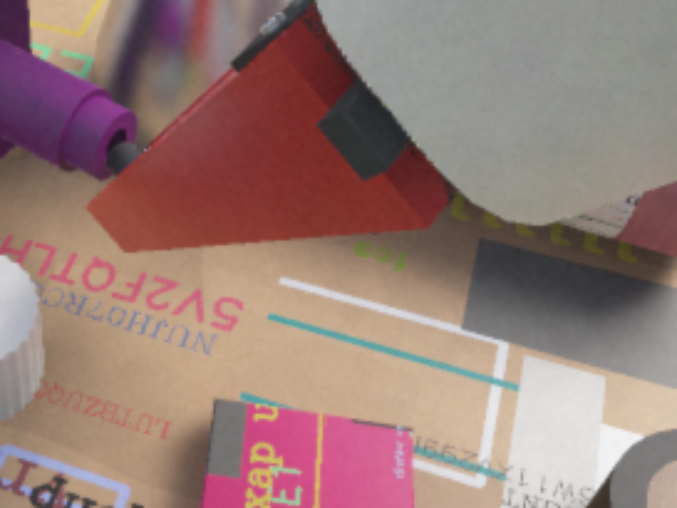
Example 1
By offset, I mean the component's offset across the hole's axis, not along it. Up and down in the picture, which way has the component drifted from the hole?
Down
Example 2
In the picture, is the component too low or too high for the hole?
It's too low in the picture.
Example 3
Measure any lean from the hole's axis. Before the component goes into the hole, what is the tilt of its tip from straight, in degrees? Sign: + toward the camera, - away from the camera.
-15°
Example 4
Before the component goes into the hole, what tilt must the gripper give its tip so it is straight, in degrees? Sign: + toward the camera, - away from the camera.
+15°
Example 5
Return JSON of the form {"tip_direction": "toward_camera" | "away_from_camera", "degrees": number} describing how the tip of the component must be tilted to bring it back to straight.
{"tip_direction": "toward_camera", "degrees": 15}
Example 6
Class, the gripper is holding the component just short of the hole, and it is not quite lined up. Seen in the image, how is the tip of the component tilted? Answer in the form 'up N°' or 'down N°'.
up 19°
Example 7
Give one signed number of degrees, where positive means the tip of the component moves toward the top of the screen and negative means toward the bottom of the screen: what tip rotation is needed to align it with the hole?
-19
